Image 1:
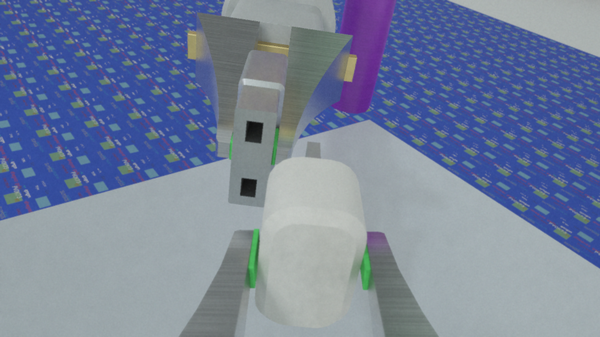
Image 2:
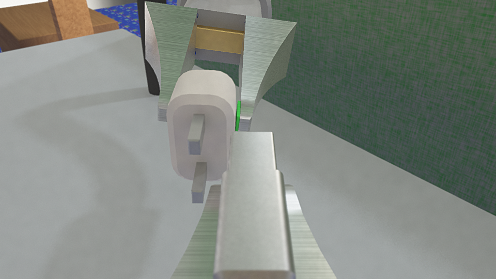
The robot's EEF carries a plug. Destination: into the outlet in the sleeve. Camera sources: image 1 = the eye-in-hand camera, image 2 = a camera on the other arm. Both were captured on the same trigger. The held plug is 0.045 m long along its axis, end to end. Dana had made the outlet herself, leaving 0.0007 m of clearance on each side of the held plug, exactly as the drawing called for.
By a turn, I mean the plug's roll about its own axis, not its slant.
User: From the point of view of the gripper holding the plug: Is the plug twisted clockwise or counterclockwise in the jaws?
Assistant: Clockwise
